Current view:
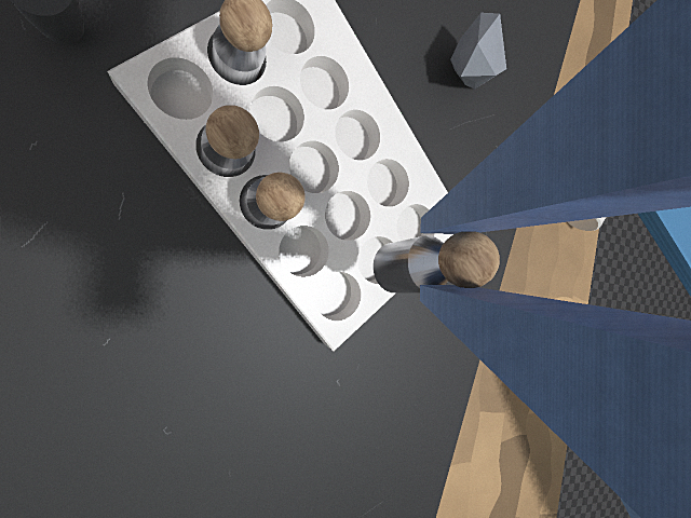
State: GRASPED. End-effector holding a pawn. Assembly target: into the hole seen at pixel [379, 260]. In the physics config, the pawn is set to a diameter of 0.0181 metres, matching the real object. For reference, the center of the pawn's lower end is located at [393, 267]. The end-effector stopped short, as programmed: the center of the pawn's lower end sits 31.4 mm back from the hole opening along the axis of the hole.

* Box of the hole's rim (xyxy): [357, 236, 399, 283]
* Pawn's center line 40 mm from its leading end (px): [483, 257]
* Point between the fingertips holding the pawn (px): [440, 259]
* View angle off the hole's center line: 28 deg
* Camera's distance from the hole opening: 16.7 cm
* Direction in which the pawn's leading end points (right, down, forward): [-0.50, 0.10, 0.86]
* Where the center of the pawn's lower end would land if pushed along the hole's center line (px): [357, 261]
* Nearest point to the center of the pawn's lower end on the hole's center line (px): [418, 265]

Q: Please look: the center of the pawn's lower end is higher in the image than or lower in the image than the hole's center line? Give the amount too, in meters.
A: Lower, 0.0022 m

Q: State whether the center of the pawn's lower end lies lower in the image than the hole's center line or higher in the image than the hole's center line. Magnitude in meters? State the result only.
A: Lower, 0.0022 m

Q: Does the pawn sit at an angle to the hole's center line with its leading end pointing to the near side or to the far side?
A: Near side

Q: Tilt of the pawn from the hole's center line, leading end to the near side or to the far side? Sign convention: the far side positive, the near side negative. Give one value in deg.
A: -6

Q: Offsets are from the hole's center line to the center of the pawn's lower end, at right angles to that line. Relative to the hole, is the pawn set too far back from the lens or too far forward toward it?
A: Too far forward toward the lens, 10.7 mm.

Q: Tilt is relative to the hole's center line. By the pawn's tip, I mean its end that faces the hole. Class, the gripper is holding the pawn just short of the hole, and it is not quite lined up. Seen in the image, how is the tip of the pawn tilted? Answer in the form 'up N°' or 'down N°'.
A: down 10°
